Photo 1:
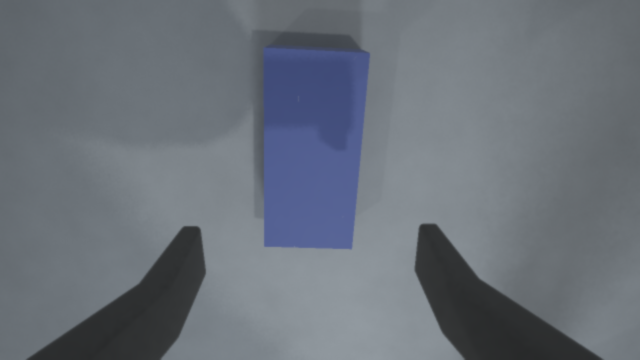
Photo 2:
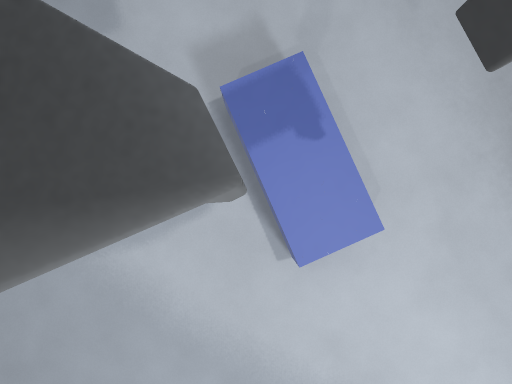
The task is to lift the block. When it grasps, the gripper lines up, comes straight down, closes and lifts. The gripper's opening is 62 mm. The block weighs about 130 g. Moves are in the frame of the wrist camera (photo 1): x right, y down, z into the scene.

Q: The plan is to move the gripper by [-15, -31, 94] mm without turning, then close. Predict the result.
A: A finger hits the block on the way in.

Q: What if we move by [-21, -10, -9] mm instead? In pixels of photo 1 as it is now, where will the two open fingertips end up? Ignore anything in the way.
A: [114, 221] and [347, 218]

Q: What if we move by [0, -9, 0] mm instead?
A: [203, 219] and [416, 217]

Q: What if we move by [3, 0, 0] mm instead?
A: [215, 251] and [427, 249]

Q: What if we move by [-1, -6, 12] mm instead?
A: [213, 226] and [405, 224]
